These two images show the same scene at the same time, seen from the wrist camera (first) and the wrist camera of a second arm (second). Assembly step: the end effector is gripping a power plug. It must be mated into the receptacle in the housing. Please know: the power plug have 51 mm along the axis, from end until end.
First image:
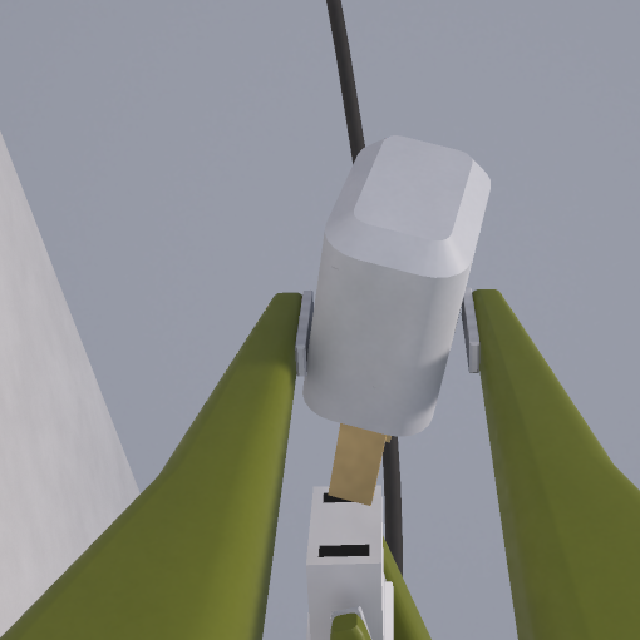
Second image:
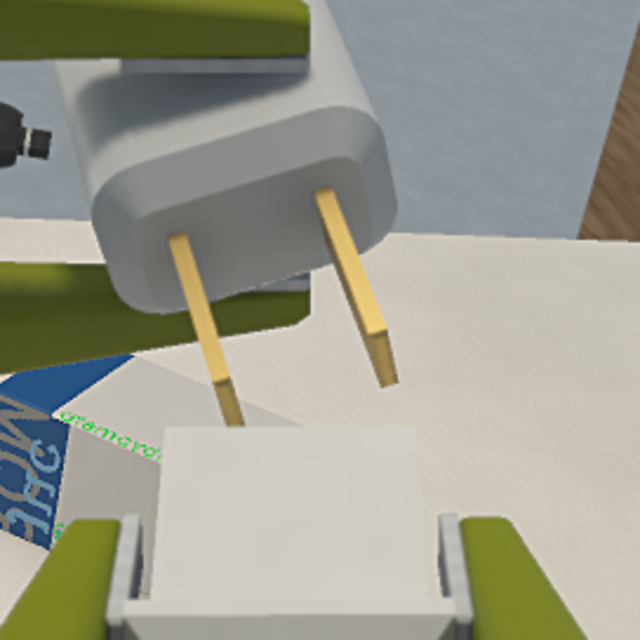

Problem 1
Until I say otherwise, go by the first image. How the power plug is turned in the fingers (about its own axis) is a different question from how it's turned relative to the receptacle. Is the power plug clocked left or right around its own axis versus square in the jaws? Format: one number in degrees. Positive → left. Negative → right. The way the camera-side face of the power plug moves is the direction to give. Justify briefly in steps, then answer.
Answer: Across its tip, its midline runs from (339, 460) to (381, 471)
Square in the fingers, that would run from (339, 464) to (381, 467)
So it's rolled about 13° left
Answer: 13

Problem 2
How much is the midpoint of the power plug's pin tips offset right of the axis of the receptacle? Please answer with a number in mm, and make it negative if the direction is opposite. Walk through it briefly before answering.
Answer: Tip at (360, 466), receptacle at (345, 523)
Gap along the axis ≈ 9.3 mm
Pushed straight in, it lands at (362, 516)
Its miss has a component of 16.9 px right
Scale that way ≈ 6.67 px/mm
Offset = 16.9 / 6.67 = 2.5 mm
Answer: 2.5

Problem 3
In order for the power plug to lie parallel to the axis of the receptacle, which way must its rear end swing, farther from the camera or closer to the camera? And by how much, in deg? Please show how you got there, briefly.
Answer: If it were straight, the power plug would be seen about 55° from end-on
It's seen about 41° from end-on
Its rear end leans 55 - 41 = 14° closer to the camera, so its tip points farther from the camera
Answer: 14° farther

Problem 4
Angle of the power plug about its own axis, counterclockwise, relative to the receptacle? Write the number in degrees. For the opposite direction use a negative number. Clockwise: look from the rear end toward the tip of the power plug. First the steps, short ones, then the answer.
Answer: Across its tip, its midline runs from (339, 460) to (381, 471)
Matched to the receptacle, that would run from (339, 464) to (381, 468)
So it's rolled about 12° clockwise
Answer: -12

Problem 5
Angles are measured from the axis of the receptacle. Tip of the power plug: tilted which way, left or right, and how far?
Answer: 9° to the left

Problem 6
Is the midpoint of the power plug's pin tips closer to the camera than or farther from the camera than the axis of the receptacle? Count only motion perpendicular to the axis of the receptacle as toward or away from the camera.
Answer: farther

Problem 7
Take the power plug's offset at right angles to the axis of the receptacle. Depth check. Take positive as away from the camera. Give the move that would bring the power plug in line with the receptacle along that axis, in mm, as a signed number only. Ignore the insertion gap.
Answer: -1.2
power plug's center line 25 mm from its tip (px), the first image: (384, 342)
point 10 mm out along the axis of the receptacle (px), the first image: (343, 468)
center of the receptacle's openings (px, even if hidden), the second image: (290, 483)
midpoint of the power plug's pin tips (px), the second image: (308, 385)
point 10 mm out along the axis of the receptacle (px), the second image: (291, 406)
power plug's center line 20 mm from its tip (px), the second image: (251, 224)
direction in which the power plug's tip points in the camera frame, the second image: [0.25, 0.71, -0.66]
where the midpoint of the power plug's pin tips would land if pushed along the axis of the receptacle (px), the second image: (308, 457)

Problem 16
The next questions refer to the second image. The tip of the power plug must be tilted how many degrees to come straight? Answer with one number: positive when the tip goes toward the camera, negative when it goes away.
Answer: +9°

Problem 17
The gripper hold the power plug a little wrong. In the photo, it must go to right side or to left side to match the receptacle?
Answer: Left side

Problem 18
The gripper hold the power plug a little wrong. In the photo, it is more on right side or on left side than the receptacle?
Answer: Right side
